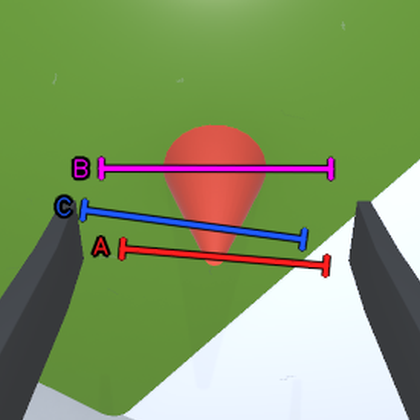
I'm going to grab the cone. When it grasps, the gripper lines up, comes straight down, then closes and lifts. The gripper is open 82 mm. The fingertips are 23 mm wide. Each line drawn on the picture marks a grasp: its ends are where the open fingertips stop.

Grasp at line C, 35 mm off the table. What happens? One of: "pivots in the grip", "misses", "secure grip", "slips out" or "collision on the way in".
secure grip
